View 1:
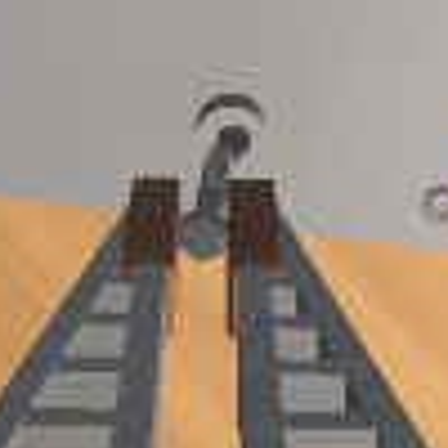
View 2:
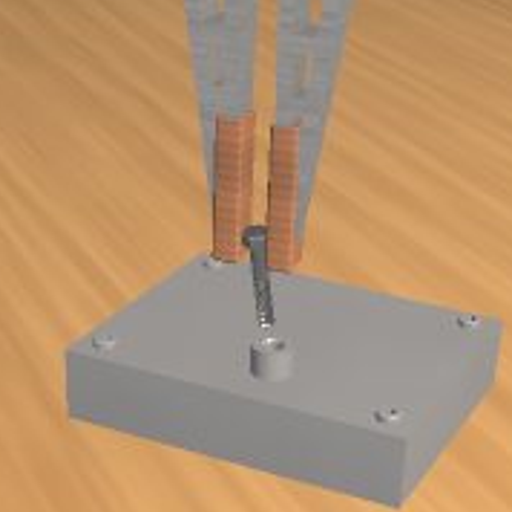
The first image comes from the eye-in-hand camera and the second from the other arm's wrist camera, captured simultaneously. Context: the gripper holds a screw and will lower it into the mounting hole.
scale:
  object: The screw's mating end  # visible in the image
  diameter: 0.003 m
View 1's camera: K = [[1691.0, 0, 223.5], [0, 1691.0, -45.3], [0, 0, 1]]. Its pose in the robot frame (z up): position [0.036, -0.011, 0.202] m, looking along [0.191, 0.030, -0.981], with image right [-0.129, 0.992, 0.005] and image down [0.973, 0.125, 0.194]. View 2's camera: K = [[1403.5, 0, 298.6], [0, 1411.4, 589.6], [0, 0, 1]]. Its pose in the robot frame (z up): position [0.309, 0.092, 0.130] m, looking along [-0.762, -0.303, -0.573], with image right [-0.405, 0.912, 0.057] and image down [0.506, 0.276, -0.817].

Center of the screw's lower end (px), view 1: (219, 155)
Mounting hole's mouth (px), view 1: (231, 141)
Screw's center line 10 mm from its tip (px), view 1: (210, 199)
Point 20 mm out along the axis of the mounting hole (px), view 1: (233, 201)
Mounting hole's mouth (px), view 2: (272, 344)
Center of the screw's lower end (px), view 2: (266, 323)
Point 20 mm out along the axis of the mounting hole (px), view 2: (278, 238)
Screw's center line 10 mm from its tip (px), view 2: (260, 274)
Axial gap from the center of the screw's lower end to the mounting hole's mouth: 4.0 mm
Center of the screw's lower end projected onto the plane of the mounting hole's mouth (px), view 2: (265, 343)
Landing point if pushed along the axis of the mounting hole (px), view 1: (219, 144)

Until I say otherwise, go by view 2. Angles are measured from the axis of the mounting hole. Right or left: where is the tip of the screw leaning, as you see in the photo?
right

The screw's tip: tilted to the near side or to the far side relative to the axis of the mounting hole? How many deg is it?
7.4 degrees to the far side

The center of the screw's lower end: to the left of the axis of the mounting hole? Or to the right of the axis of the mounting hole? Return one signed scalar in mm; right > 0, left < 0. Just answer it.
-1.4
